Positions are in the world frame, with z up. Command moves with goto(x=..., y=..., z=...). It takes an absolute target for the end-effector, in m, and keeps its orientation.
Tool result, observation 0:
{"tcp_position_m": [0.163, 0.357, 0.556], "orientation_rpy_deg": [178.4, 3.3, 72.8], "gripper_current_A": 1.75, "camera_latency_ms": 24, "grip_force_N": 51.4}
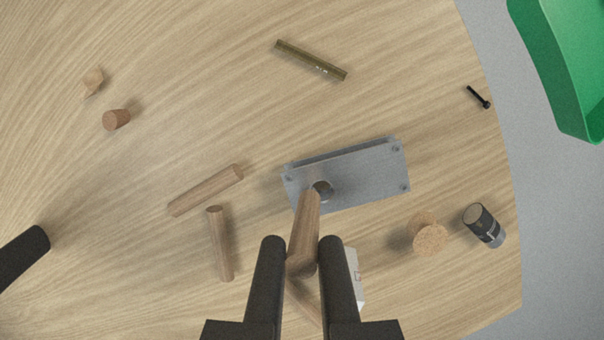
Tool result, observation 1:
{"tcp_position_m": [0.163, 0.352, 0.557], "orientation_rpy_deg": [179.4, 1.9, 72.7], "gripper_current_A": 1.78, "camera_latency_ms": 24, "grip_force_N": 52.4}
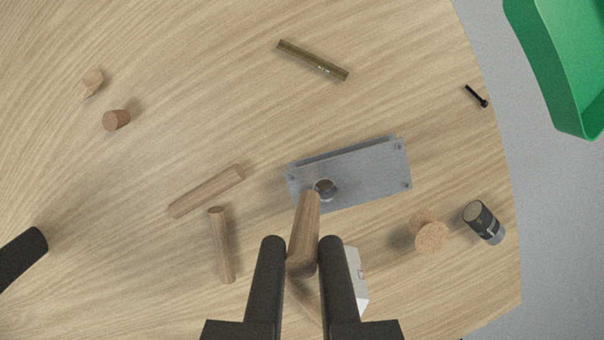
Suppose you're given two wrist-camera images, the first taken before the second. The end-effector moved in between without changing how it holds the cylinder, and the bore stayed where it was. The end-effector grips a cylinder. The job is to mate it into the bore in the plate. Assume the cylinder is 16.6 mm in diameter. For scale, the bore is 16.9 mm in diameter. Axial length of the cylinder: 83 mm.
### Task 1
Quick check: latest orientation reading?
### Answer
[179.4, 1.9, 72.7]

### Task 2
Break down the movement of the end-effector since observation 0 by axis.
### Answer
[0.000, -0.005, 0.001]
